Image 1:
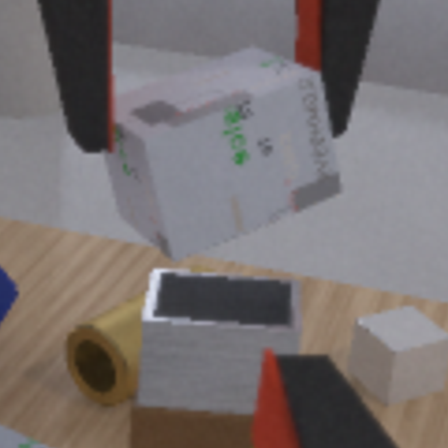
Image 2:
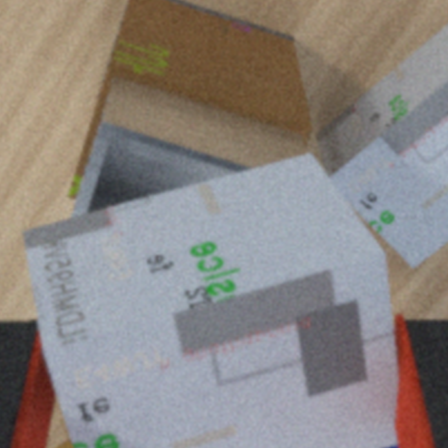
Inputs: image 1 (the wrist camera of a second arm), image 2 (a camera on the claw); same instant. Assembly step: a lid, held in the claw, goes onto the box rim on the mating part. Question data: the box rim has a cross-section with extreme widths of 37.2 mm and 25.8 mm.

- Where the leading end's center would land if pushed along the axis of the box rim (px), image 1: [222, 304]
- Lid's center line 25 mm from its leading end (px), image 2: [229, 380]
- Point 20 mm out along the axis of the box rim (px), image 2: [180, 275]
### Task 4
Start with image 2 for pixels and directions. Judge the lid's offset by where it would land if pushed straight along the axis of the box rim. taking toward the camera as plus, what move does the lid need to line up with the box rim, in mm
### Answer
-3 mm
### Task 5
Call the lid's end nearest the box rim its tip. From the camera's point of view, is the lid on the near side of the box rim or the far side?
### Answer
The near side.
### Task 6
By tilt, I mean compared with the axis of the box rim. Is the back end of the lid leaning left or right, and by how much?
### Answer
Right, 14.3°
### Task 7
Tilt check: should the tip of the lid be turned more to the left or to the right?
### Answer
right
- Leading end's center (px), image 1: [228, 206]
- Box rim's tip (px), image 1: [224, 299]
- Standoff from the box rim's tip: 26 mm
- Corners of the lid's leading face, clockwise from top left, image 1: [120, 218], [276, 156], [342, 194], [173, 263]
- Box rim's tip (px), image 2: [184, 219]
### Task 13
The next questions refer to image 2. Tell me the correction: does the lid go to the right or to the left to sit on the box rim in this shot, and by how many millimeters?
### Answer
To the left, 1 millimeter
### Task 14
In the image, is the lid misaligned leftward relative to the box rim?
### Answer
No
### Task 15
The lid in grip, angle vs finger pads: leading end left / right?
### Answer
Left
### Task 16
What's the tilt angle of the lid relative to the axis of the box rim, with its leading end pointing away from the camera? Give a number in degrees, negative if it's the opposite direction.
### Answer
-2.8
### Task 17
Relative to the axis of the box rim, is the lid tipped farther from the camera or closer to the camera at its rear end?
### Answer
Farther
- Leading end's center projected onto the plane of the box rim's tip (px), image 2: [191, 205]
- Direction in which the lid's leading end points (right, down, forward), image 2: [-0.23, -0.45, 0.86]
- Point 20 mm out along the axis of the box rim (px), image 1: [229, 223]
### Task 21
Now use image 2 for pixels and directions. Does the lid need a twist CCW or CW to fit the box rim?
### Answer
It needs a 28.9° twist CW.
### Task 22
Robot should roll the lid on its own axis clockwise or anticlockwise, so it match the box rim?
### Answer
clockwise
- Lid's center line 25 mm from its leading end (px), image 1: [206, 105]
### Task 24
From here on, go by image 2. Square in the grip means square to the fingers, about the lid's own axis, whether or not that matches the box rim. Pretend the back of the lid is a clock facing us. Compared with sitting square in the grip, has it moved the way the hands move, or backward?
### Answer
It has moved backward, 9.4°.
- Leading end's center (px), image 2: [187, 278]
